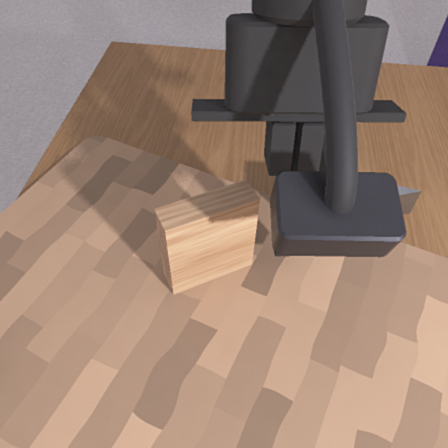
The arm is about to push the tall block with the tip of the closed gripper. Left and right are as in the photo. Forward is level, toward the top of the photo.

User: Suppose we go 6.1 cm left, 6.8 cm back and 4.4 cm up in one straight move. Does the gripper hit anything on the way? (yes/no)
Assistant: yes
